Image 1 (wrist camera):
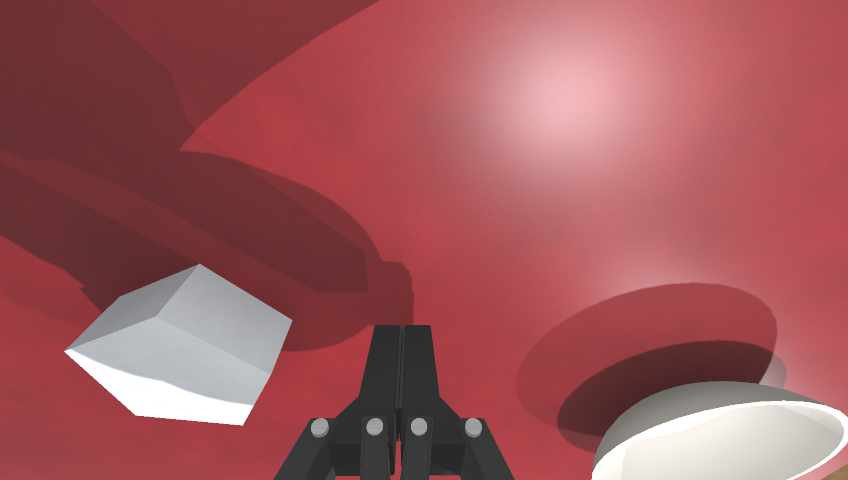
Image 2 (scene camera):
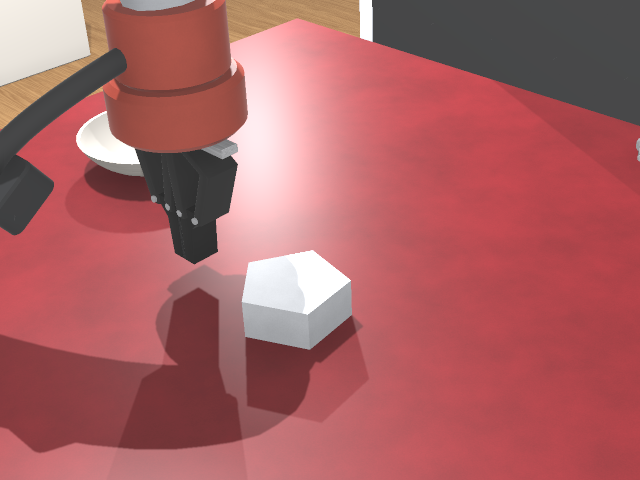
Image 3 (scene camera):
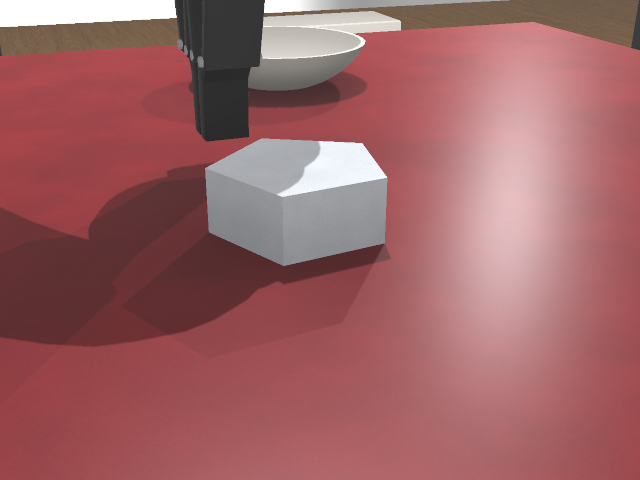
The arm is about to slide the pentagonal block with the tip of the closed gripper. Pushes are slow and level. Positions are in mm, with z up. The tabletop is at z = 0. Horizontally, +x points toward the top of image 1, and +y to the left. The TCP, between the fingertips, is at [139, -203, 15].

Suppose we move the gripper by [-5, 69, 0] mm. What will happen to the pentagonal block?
It slides along with almost no turn.
